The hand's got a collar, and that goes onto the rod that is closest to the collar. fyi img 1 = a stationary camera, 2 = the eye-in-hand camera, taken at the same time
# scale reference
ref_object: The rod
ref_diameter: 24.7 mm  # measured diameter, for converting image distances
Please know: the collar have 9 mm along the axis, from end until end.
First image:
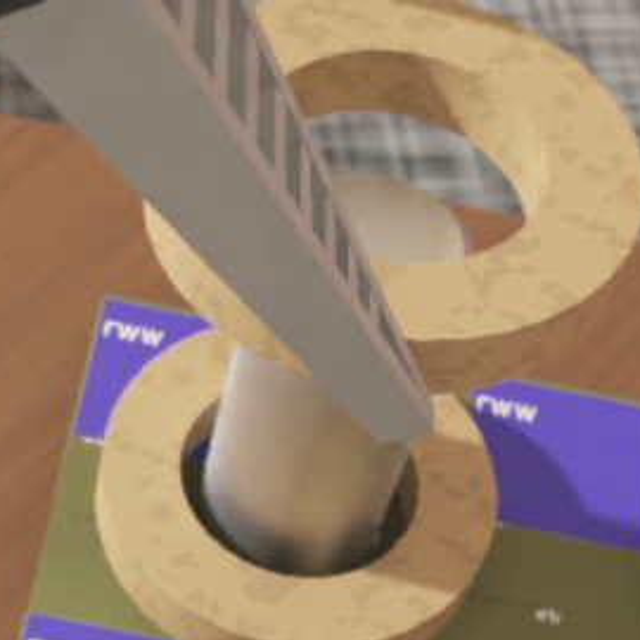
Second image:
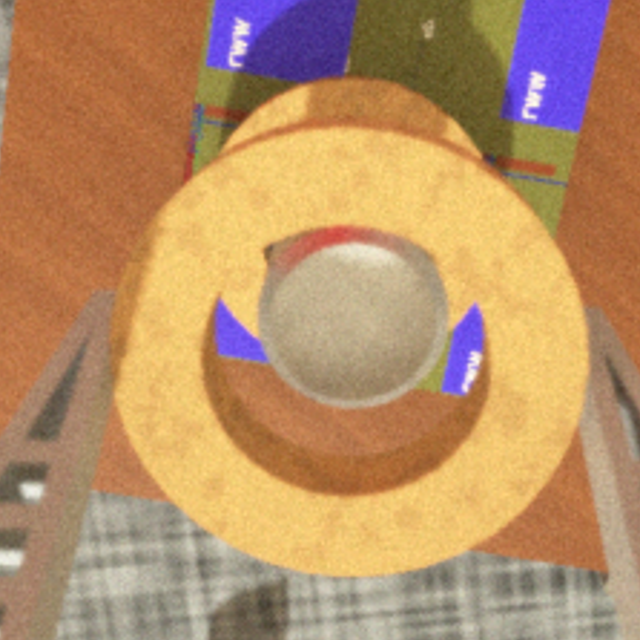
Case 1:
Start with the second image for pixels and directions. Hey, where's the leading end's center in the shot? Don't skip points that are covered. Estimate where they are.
(348, 334)
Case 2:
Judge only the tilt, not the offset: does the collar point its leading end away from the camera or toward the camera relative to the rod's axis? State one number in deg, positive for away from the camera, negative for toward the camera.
-1
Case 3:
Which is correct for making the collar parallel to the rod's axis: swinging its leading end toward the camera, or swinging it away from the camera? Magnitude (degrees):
away, 1°
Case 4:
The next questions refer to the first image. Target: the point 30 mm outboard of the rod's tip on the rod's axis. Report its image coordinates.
(436, 37)
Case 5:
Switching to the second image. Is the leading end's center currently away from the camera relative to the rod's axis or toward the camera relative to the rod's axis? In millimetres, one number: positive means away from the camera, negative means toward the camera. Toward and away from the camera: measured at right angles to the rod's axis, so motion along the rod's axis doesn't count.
0
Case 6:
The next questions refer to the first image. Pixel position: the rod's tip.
(372, 241)
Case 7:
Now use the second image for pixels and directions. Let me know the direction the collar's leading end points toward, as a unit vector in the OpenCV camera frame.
[0.05, -0.22, 0.97]
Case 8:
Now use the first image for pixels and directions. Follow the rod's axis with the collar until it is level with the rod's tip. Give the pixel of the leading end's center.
(374, 237)
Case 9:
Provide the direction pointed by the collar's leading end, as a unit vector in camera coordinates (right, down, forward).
[-0.05, 0.54, 0.84]
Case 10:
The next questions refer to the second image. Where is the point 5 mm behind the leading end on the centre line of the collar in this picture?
(346, 351)
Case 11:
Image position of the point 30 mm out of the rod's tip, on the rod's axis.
(358, 442)
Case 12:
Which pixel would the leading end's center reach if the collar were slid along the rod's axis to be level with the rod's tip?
(348, 322)
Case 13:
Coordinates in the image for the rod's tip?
(353, 323)
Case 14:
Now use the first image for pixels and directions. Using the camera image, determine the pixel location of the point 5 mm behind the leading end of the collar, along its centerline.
(390, 178)
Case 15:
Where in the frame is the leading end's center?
(382, 211)
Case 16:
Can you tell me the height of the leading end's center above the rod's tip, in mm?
4 mm
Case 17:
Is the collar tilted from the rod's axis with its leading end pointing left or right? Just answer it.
right
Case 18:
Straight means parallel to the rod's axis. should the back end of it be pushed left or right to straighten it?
right
